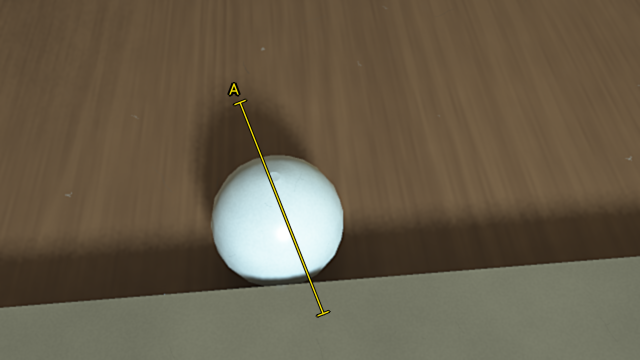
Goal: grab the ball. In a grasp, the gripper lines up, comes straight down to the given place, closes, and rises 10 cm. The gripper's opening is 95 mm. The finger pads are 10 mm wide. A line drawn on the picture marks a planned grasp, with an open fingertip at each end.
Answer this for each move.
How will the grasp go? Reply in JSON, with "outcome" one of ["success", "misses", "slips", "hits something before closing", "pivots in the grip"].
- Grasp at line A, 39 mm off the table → {"outcome": "slips"}
